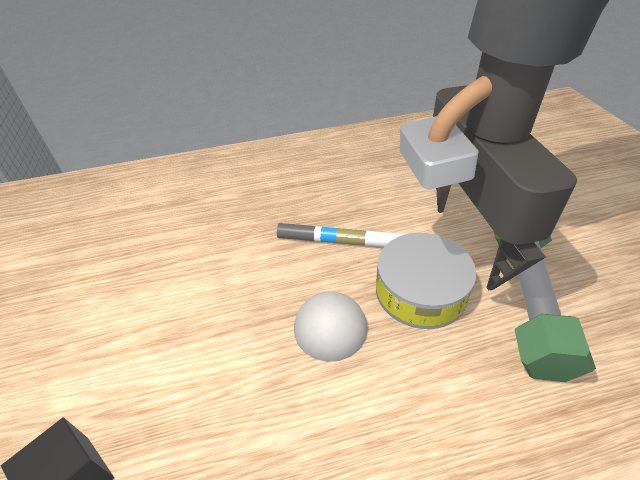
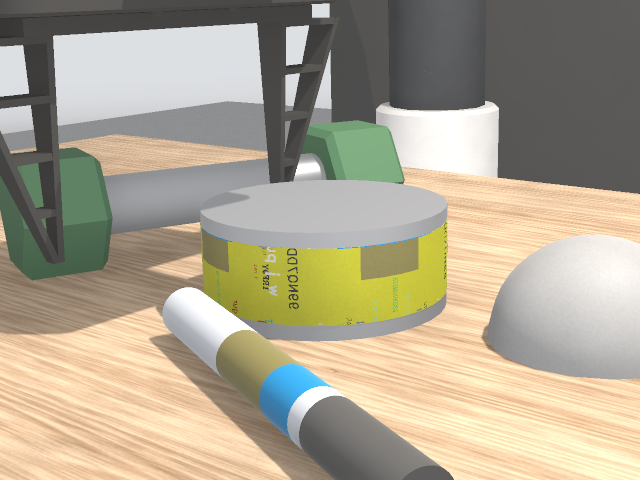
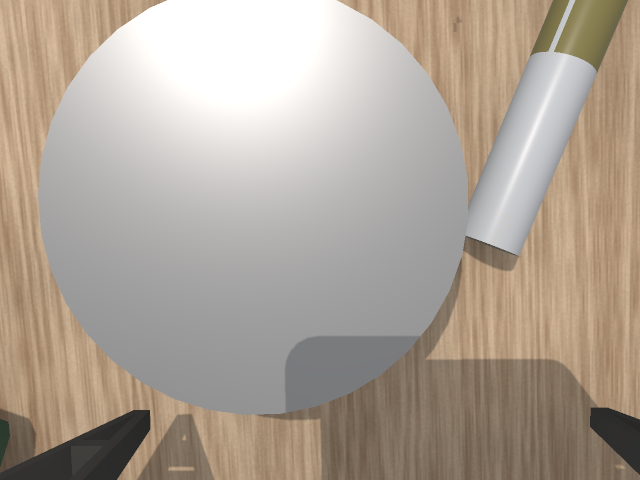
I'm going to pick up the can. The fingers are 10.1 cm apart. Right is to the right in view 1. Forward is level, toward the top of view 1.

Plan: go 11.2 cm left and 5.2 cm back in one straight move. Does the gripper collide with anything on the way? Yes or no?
Yes
